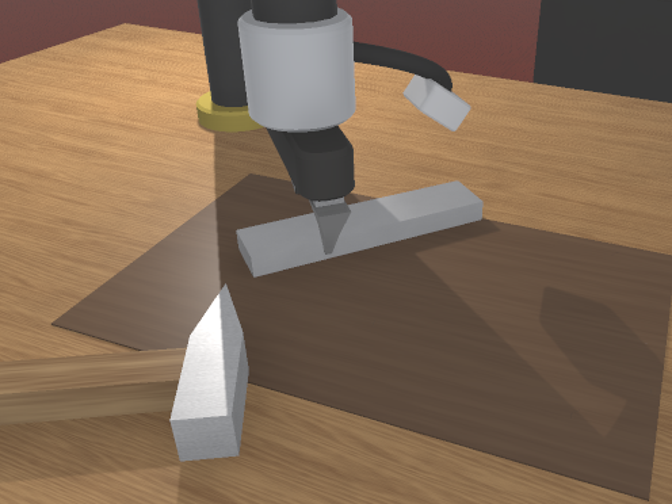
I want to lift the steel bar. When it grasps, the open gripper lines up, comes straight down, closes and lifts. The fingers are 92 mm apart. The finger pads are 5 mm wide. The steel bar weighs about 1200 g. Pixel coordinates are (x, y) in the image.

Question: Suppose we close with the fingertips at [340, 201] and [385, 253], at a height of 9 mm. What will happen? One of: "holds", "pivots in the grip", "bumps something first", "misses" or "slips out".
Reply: holds
